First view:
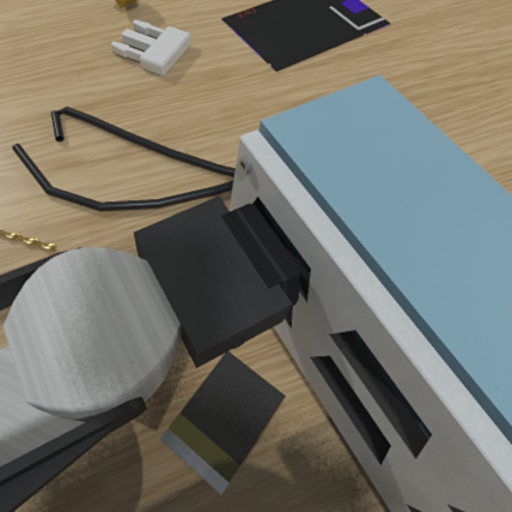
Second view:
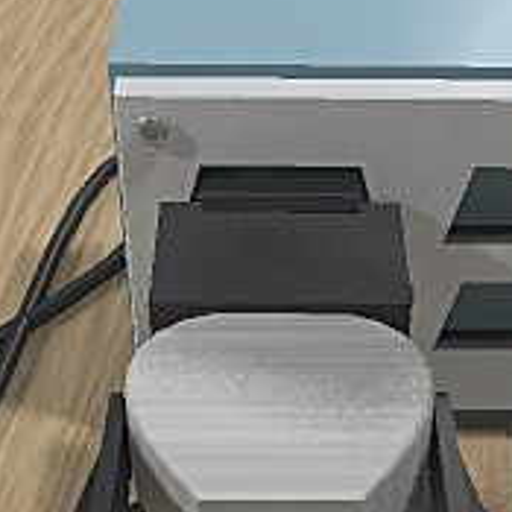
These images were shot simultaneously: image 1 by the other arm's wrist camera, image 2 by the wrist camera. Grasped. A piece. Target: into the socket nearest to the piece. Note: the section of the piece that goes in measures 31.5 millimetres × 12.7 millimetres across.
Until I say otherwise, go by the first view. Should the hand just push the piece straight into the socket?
Yes. It's lined up and straight, so slide it straight in.
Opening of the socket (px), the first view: [278, 243]
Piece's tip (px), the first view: [272, 246]
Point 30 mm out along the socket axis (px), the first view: [183, 289]
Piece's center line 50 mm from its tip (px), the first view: [104, 327]
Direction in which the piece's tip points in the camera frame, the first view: [0.88, -0.39, 0.27]
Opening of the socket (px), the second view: [280, 205]
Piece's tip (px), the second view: [280, 211]
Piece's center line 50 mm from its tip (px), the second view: [280, 414]
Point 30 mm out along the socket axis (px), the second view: [280, 316]
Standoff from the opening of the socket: 2.0 mm
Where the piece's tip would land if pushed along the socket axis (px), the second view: [280, 205]
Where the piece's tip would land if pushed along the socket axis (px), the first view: [278, 243]
